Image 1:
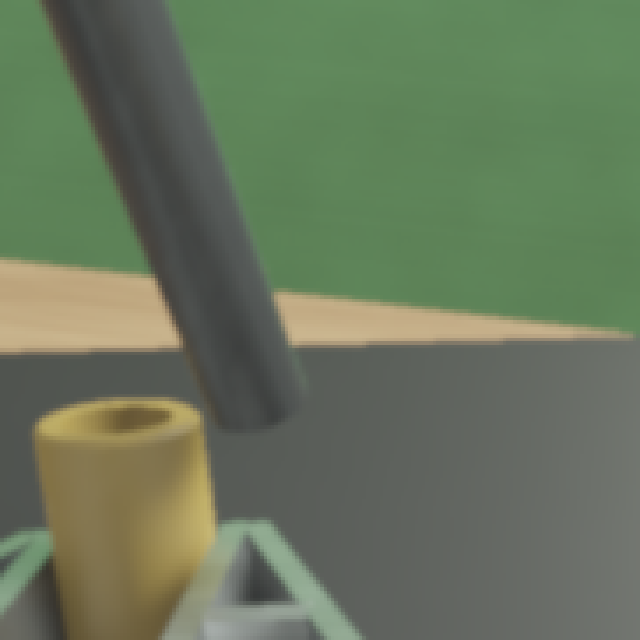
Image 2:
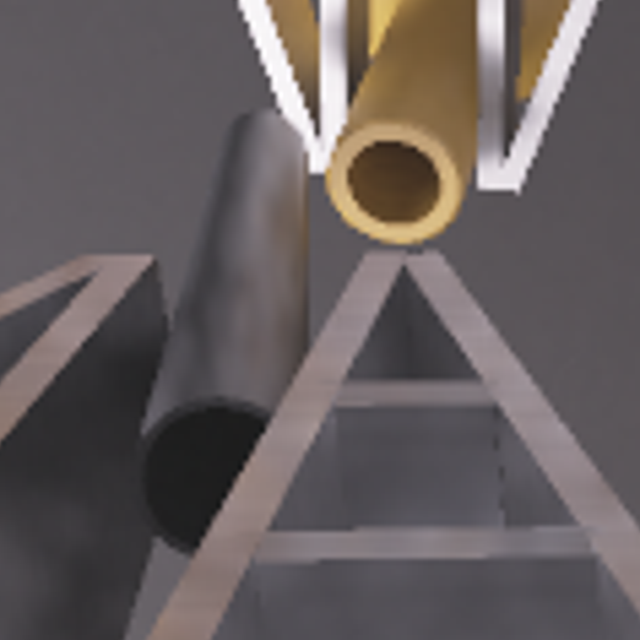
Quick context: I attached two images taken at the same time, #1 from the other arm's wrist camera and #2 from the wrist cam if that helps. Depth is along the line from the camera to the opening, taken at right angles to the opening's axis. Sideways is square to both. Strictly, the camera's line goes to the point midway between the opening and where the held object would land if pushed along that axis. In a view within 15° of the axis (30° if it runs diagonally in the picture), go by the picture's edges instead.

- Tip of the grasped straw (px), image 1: [259, 403]
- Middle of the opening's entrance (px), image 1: [117, 419]
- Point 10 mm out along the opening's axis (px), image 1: [96, 271]
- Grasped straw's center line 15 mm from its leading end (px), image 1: [181, 200]
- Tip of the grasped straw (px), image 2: [264, 153]
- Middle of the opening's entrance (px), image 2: [394, 183]
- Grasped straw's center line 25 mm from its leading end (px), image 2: [258, 195]
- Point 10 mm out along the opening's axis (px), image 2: [373, 238]
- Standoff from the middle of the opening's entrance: 1.3 mm
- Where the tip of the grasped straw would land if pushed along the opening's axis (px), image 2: [267, 146]
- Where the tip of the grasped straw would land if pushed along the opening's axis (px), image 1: [261, 422]

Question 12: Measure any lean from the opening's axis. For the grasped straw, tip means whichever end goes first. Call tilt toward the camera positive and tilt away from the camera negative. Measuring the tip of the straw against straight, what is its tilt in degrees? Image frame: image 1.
-16°

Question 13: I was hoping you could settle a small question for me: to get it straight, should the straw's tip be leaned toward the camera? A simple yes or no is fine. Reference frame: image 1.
Yes

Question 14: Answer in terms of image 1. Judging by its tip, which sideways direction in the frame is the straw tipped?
Right

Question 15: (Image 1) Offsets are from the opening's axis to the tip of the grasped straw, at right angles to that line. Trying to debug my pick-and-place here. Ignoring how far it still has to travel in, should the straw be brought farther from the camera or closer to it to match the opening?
Farther

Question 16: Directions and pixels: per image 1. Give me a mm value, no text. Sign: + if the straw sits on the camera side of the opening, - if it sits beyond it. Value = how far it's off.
3.9

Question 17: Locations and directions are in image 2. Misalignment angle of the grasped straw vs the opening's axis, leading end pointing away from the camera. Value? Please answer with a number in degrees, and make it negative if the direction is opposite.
21
